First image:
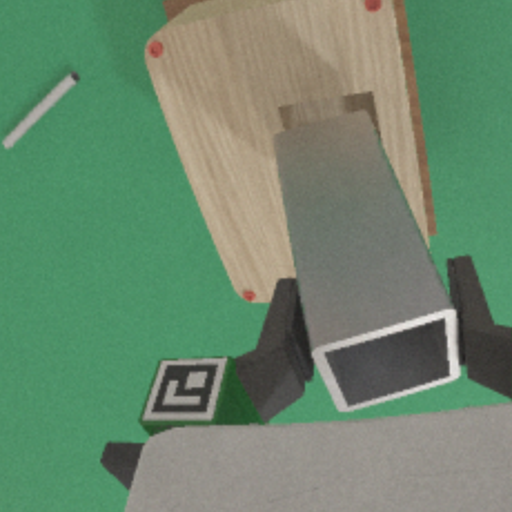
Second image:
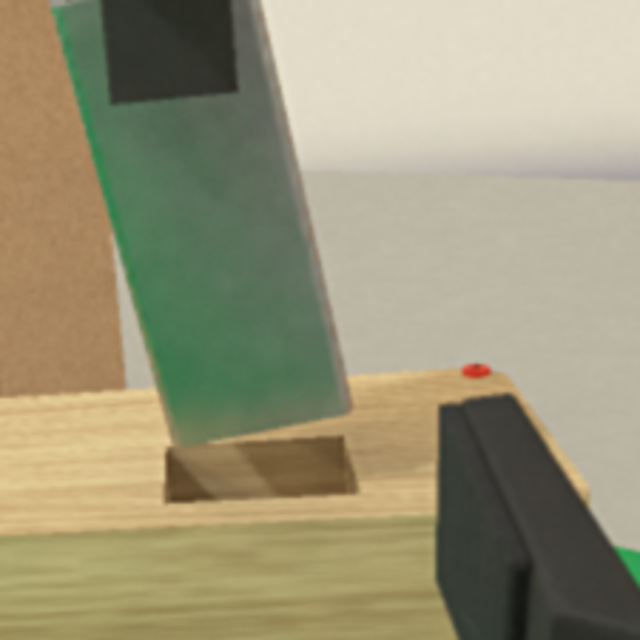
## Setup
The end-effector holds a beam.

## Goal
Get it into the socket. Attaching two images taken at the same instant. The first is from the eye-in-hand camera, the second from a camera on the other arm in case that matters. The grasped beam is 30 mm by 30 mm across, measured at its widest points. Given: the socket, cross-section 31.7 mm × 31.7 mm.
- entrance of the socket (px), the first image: (334, 141)
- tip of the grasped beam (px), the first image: (329, 160)
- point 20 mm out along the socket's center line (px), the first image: (329, 171)
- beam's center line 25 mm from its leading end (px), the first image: (344, 211)
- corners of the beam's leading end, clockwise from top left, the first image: (270, 134), (367, 108), (381, 182), (295, 207)
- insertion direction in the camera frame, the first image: [0.00, -0.56, 0.83]
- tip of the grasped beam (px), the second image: (255, 388)
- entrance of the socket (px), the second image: (257, 468)
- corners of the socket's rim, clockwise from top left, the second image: (165, 446), (343, 435), (361, 493), (163, 504)
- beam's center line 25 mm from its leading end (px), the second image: (223, 258)
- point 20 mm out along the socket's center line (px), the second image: (248, 356)
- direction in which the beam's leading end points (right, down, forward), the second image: [0.29, 0.89, 0.36]
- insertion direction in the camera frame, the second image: [0.11, 0.98, 0.18]
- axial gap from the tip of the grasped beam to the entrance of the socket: 14.1 mm
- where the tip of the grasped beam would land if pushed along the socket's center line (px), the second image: (262, 467)
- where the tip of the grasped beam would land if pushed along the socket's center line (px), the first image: (332, 139)
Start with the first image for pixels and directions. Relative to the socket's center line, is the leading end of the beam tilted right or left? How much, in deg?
14.9° left
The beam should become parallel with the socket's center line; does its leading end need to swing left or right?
right
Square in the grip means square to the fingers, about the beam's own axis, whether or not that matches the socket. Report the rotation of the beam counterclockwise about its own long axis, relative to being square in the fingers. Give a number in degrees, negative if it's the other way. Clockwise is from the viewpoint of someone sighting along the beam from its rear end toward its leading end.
-1.0
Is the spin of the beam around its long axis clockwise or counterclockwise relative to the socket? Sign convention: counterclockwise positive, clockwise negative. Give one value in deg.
0.0
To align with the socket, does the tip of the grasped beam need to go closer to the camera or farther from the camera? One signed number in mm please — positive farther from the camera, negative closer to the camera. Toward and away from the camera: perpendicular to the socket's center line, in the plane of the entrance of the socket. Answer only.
0.6
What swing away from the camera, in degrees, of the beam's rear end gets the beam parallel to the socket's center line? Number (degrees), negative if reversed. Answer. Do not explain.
-4.0
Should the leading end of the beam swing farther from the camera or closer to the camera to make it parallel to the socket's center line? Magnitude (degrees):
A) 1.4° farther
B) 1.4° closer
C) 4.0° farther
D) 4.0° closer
C
